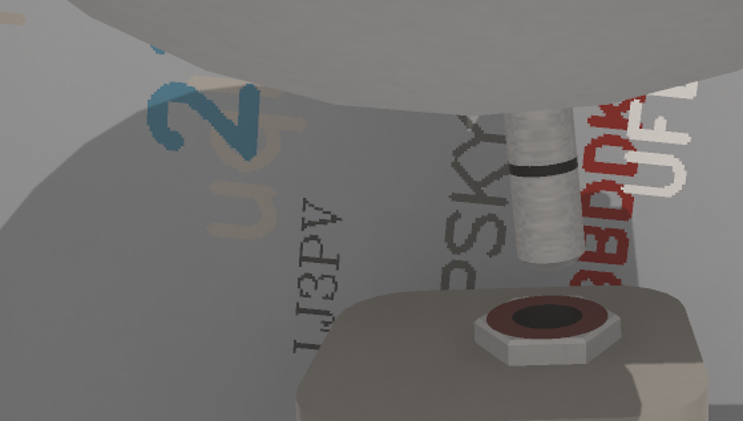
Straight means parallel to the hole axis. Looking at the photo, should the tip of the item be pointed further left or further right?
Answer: It should be pointed further left.

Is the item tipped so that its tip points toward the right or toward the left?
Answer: Its tip points toward the right.

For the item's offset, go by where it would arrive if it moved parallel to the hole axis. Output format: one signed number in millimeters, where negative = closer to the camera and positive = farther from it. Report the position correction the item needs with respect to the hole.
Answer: 4.6

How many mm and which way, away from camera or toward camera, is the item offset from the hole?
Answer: 4.6 mm toward the camera.

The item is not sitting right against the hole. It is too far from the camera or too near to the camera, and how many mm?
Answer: Too near to the camera, by 4.6 mm.

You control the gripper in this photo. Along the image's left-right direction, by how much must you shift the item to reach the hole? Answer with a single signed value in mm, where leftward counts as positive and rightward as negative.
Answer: +0.7 mm

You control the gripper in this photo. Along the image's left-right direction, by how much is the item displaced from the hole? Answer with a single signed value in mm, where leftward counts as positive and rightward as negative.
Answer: -0.7 mm

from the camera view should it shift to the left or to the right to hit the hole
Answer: to the left
